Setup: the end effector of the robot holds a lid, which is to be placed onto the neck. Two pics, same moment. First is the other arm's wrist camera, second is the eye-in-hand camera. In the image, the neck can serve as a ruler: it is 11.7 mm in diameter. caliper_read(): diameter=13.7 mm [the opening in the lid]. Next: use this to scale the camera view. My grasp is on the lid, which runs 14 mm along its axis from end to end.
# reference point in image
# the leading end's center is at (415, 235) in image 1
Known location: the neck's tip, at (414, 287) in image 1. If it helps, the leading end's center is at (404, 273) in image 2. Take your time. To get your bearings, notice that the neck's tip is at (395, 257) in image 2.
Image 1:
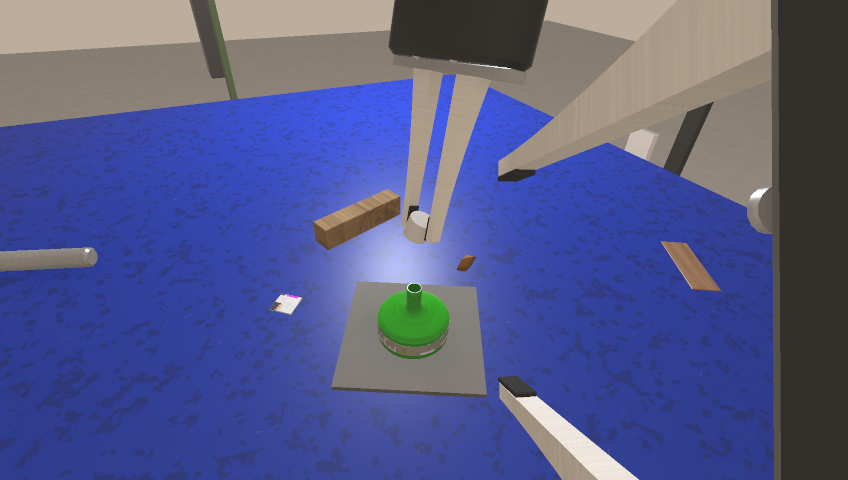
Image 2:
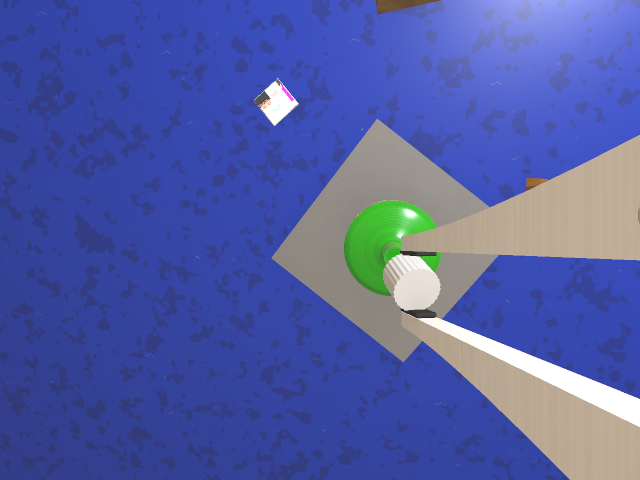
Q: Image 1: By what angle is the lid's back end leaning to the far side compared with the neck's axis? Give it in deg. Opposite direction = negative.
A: -3

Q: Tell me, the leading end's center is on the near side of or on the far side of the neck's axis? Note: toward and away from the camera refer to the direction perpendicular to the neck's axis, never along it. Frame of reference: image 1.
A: far side

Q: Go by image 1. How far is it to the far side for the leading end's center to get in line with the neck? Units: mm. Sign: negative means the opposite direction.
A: -2.2

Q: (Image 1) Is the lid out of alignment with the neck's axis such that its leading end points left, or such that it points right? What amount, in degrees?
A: 20° left
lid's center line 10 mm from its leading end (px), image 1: (420, 224)
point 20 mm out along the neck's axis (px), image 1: (415, 267)
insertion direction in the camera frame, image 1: [-0.04, 0.80, 0.60]
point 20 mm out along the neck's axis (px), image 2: (397, 265)
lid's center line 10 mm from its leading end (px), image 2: (413, 284)
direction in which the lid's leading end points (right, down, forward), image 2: [-0.14, -0.36, 0.92]
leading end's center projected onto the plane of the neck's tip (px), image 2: (396, 253)
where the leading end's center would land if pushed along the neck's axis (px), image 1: (413, 285)

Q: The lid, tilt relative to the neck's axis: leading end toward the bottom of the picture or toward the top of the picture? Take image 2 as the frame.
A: up

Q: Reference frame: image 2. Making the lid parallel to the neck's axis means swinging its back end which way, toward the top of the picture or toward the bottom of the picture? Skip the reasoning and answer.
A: up
